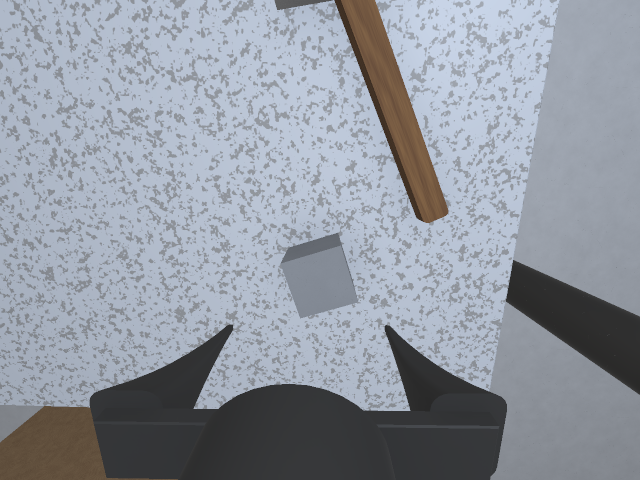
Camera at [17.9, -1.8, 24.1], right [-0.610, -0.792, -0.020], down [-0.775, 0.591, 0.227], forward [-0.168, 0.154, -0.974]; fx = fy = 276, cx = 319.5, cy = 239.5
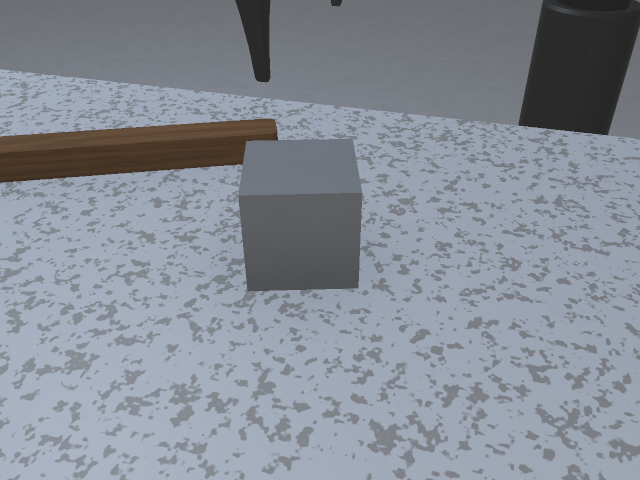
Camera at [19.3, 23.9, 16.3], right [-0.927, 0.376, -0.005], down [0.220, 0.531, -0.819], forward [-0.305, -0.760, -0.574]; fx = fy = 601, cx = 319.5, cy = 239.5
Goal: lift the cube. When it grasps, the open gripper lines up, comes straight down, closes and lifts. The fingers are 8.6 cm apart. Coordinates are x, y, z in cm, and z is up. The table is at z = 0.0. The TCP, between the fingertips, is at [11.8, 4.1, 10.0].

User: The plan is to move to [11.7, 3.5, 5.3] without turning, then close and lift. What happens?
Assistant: The fingers miss it, and close on air.

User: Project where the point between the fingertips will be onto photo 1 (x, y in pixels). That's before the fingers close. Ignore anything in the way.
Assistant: [319, 290]

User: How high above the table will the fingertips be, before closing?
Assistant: 5.3 cm

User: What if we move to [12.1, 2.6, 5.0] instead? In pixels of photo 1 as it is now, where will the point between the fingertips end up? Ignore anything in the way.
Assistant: [327, 277]

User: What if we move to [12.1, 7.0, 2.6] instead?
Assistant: [284, 296]
